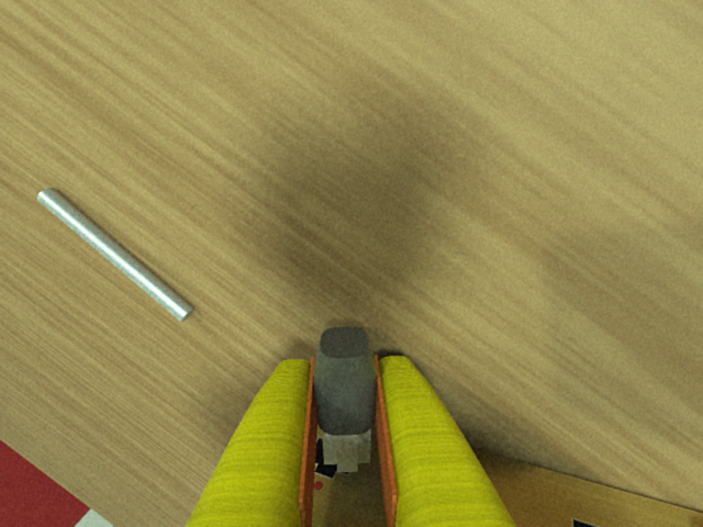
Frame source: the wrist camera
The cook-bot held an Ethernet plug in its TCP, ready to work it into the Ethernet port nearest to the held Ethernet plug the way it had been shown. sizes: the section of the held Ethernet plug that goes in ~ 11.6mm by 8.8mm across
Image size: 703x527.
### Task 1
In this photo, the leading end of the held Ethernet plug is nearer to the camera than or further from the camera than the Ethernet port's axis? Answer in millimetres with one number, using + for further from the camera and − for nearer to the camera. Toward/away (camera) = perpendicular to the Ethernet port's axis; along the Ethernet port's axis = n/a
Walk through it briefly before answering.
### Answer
Leading end at (347, 452), Ethernet port at (332, 455)
Gap along the axis ≈ 3.6 mm
Pushed straight in, it lands at (348, 460)
Its miss has a component of 9.8 px nearer to the camera
Scale that way ≈ 3.5 px/mm
Offset = 9.8 / 3.5 = 2.8 mm
Answer: -2.8
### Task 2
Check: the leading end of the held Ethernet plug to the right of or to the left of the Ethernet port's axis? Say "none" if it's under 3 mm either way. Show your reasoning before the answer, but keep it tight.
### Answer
Leading end at (347, 452), Ethernet port at (332, 455)
Gap along the axis ≈ 3.6 mm
Pushed straight in, it lands at (348, 460)
Its miss has a component of 14.5 px to the right
Scale that way ≈ 3.78 px/mm
Offset = 14.5 / 3.78 = 3.8 mm
Answer: Right
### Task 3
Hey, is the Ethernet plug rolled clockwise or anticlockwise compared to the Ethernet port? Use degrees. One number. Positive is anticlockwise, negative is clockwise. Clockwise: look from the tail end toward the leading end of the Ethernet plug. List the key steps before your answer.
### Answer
Across its leading end, its midline runs from (324, 453) to (369, 451)
Matched to the Ethernet port, that would run from (327, 444) to (367, 460)
So it's rolled about 25° anticlockwise
Answer: 25
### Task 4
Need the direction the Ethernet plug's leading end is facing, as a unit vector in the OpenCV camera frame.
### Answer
[0.01, 0.89, 0.45]
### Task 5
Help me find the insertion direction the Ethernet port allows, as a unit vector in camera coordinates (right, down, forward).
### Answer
[0.12, 0.86, 0.49]
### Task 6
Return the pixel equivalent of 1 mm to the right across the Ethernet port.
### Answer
3.8
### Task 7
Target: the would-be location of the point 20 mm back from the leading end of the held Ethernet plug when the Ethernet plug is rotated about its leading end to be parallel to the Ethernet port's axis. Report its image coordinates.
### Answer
(336, 400)
